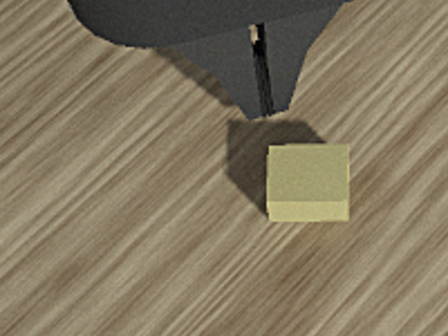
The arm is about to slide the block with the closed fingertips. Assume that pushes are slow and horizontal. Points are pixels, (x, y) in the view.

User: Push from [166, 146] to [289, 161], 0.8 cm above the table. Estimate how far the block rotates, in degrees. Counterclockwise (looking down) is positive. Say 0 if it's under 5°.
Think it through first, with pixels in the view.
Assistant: In the view, it goes mostly right.
The center of mass is at [308, 183].
The push's line passes above the center of mass.
Pushing right, above the center of mass, turns it clockwise.
Answer: -27
